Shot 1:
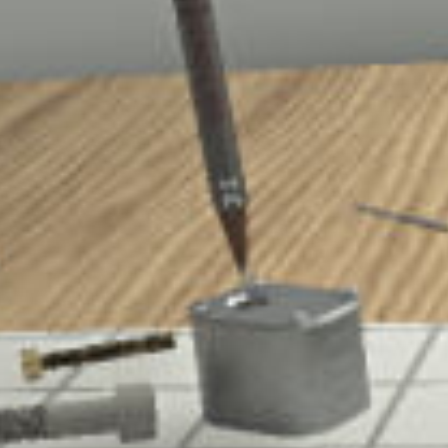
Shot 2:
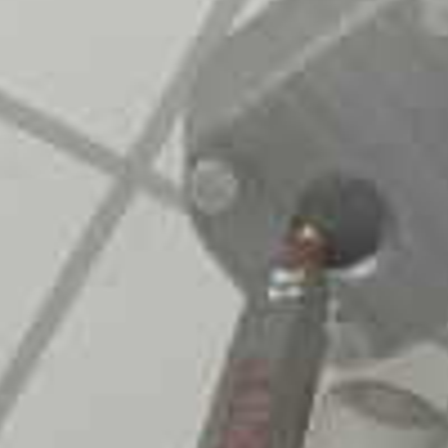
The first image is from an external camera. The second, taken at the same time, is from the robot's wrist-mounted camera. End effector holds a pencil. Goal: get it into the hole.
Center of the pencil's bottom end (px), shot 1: [246, 288]
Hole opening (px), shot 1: [248, 301]
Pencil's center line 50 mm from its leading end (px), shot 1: [211, 101]
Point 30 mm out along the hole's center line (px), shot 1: [235, 191]
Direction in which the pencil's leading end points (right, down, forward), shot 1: [0.14, 0.96, 0.25]
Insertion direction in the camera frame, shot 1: [0.06, 0.93, 0.37]
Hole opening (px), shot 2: [339, 228]
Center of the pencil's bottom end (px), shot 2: [309, 230]
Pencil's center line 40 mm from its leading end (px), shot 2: [268, 379]
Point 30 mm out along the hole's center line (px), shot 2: [357, 326]
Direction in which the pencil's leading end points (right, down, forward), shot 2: [0.24, -0.36, 0.90]
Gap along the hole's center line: 2.7 mm
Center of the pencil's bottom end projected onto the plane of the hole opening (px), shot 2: [308, 222]
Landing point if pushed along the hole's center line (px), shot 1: [247, 297]

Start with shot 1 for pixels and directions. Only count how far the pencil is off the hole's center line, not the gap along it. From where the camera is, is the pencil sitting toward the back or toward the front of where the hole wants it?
back

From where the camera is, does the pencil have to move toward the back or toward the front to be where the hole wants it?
front

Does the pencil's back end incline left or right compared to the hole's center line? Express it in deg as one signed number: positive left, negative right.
+4

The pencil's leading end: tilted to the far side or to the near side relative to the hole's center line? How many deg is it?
Near side, 8°

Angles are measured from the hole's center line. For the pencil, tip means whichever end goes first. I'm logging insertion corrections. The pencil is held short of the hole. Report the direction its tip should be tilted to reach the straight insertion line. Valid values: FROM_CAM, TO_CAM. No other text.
FROM_CAM
